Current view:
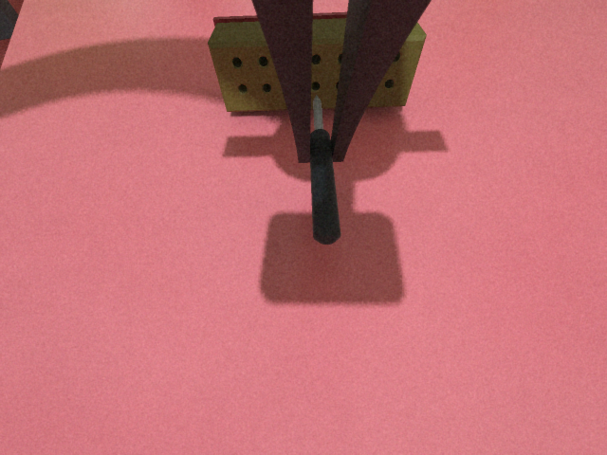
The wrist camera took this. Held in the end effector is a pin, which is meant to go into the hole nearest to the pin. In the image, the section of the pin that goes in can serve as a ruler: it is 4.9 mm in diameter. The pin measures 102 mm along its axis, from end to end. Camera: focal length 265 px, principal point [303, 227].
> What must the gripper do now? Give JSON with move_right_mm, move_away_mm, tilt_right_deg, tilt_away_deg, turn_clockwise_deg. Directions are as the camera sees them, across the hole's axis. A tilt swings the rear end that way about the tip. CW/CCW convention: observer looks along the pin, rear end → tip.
{"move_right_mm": 0.0, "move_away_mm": 0.2, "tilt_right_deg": 0, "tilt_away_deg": 0, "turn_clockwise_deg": 0}
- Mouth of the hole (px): [315, 86]
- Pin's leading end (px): [316, 95]
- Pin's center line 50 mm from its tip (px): [320, 150]
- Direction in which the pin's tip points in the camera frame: [-0.01, -0.82, 0.58]
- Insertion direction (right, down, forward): [-0.01, -0.82, 0.58]
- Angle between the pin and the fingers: 67°
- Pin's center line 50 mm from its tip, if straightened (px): [320, 150]
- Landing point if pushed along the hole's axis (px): [315, 86]
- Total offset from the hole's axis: 0.2 mm
